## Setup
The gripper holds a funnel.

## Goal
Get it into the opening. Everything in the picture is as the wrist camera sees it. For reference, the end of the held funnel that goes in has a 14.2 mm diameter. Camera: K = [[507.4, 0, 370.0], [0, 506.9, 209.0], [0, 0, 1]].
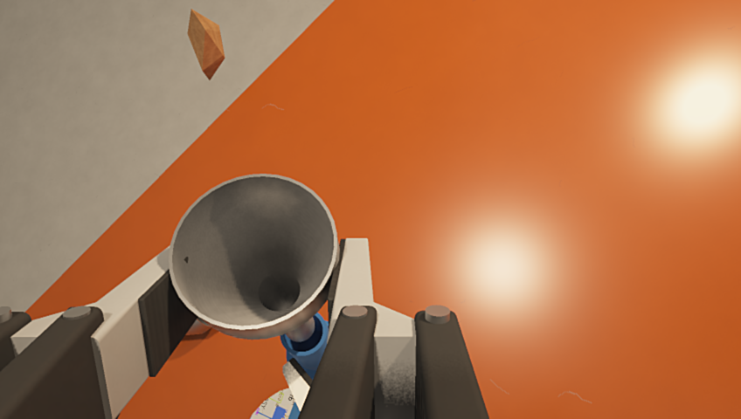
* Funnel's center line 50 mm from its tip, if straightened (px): (267, 282)
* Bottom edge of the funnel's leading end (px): (298, 341)
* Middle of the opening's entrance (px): (303, 331)
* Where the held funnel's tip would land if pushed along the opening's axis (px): (303, 331)
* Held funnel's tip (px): (299, 326)

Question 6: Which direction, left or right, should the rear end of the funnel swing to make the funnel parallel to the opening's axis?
Left

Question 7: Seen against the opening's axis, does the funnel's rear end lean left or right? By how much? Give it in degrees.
Right, 2°
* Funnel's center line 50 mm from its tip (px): (274, 282)
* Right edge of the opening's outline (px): (322, 331)
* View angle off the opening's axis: 17°

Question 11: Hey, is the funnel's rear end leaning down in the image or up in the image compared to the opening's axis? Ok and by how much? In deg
0°
